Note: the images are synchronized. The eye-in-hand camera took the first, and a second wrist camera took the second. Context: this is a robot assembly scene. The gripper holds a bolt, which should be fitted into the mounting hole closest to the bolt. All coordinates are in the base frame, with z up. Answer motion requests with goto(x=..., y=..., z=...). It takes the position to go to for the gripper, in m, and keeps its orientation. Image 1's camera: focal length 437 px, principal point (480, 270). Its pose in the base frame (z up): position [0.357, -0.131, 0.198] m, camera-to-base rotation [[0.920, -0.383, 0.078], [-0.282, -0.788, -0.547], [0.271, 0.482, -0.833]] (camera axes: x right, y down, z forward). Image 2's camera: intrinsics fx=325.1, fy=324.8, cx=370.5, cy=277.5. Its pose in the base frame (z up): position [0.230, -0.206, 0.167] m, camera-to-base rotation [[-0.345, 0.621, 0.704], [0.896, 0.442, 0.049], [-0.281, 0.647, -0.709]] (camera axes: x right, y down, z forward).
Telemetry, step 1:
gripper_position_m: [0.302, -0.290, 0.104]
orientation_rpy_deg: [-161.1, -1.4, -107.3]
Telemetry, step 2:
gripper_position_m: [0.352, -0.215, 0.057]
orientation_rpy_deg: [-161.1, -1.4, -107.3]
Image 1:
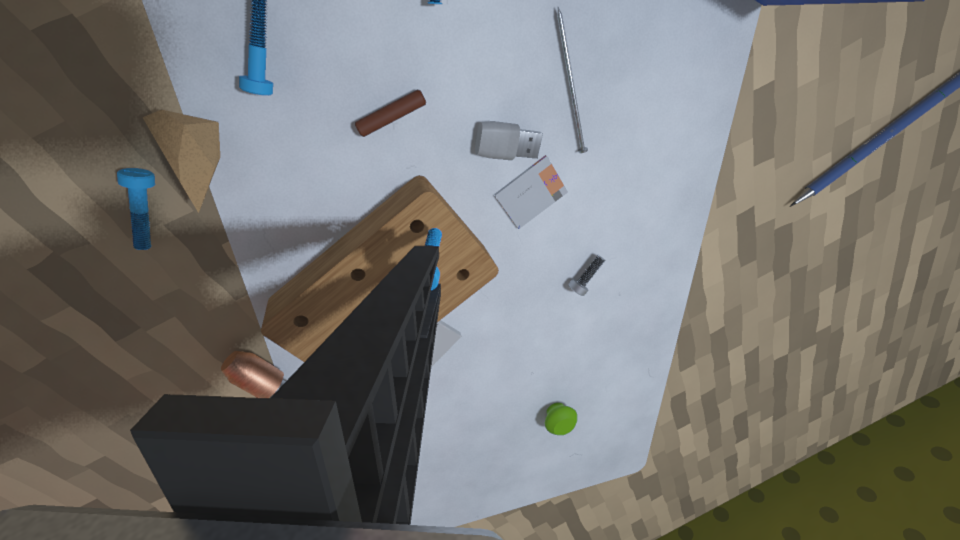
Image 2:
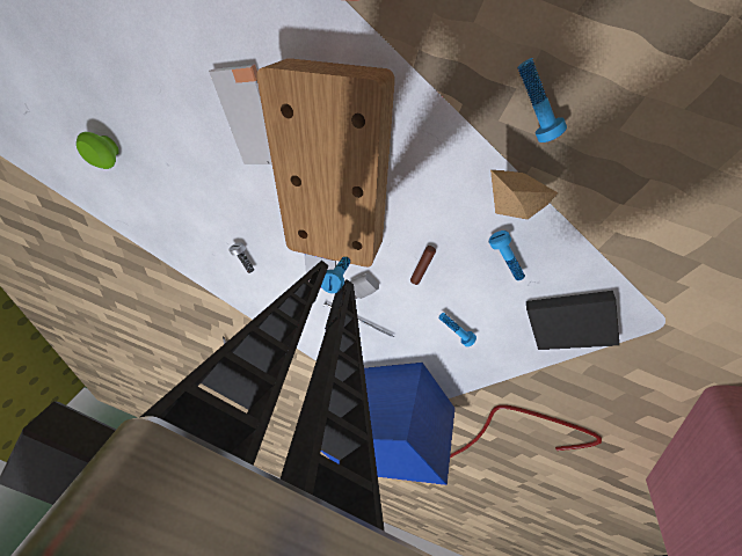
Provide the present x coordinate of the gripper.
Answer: 0.352
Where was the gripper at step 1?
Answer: [0.302, -0.290, 0.104]
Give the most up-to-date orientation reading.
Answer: [-161.1, -1.4, -107.3]
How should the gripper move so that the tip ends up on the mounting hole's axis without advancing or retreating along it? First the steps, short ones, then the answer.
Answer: Now at [0.352, -0.215, 0.057]
Move by [-0.006, 0.002, 0.000]
x: 0.352 - 0.006 = 0.346
y: -0.215 + 0.002 = -0.213
z: 0.057 + 0.000 = 0.057
So: goto(x=0.346, y=-0.213, z=0.057)
